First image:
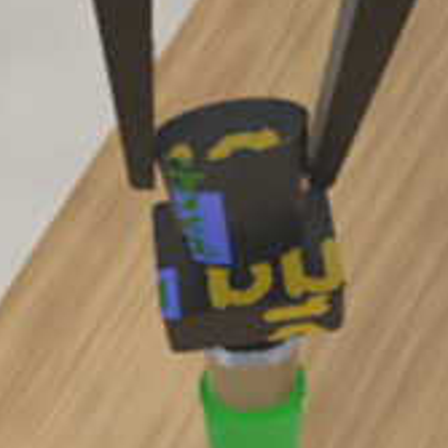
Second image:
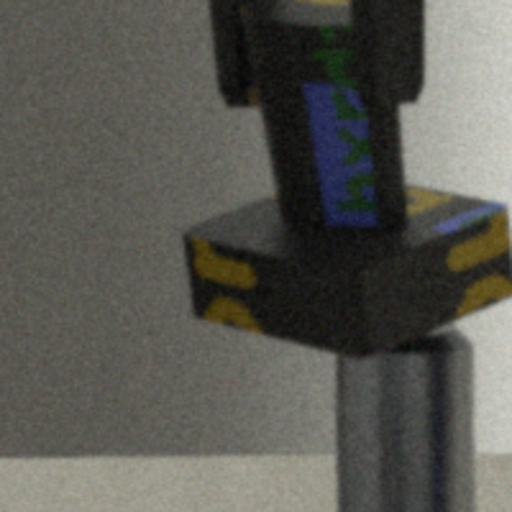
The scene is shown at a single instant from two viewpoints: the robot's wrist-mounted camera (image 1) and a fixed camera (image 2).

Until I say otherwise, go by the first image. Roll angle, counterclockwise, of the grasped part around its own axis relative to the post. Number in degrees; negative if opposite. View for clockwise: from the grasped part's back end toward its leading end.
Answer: 1
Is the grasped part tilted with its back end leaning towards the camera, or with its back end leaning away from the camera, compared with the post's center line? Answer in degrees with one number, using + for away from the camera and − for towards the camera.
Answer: 10
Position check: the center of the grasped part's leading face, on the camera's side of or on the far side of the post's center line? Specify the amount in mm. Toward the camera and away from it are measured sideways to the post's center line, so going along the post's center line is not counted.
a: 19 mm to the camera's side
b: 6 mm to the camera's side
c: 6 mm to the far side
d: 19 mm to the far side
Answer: c
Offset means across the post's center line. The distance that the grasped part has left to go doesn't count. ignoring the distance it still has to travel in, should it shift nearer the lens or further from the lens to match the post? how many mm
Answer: nearer the lens, 6 mm
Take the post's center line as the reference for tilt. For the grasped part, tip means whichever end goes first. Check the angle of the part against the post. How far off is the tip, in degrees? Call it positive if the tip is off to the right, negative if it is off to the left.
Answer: +4°
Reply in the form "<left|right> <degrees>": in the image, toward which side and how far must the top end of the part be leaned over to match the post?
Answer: right 4
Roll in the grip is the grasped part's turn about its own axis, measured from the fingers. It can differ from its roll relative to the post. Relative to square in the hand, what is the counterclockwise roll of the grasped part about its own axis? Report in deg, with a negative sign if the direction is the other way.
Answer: 4
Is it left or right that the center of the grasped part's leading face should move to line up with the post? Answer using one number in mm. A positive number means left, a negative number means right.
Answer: 0
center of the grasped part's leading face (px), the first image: (249, 284)
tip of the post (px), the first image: (250, 328)
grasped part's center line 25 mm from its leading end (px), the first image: (232, 154)
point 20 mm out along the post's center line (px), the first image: (248, 259)
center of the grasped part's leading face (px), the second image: (354, 305)
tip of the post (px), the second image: (403, 325)
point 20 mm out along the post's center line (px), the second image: (400, 116)
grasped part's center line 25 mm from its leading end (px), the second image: (321, 51)
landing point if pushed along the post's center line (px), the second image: (355, 332)
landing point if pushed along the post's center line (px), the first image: (249, 292)
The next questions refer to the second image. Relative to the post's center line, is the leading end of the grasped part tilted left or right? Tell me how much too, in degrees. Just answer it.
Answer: right, 6°
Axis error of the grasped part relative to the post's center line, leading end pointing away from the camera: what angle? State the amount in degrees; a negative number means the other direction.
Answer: 9
